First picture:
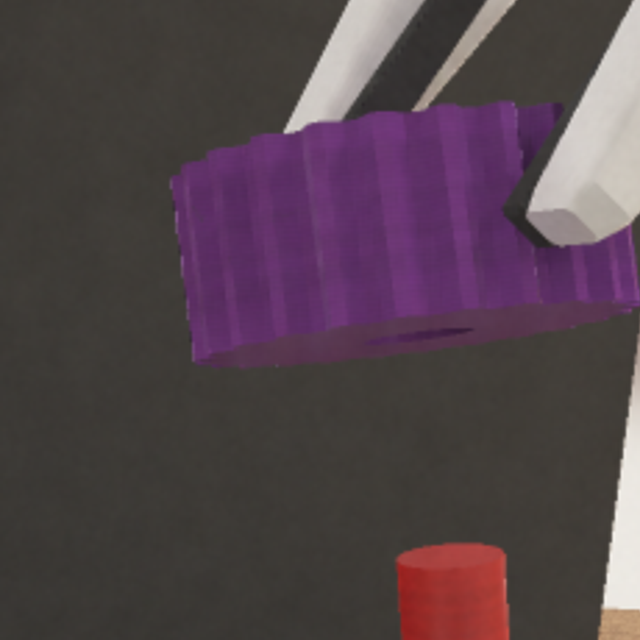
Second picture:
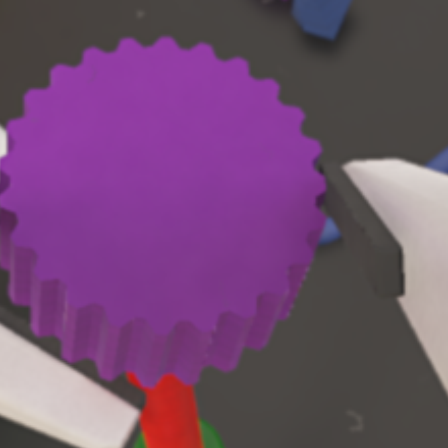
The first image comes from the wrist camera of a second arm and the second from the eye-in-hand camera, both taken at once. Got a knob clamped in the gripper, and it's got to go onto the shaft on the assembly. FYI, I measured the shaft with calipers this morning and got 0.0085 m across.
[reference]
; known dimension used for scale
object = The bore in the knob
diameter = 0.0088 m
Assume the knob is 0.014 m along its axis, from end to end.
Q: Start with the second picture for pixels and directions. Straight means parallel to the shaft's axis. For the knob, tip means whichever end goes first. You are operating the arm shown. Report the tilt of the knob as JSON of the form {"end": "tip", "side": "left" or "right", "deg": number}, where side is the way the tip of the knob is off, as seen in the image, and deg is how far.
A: {"end": "tip", "side": "left", "deg": 10}
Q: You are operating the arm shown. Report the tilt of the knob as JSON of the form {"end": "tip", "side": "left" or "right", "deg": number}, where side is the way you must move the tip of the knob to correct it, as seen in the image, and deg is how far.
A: {"end": "tip", "side": "right", "deg": 10}
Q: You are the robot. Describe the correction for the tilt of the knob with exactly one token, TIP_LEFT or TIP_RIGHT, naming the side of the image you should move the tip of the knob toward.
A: TIP_RIGHT
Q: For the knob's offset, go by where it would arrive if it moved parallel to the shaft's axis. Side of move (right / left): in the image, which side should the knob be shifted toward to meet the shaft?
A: Left
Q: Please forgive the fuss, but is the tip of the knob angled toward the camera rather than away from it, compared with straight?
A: No
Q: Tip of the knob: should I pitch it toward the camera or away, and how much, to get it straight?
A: Toward, 4°
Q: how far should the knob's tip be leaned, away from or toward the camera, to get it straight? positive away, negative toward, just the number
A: -4°
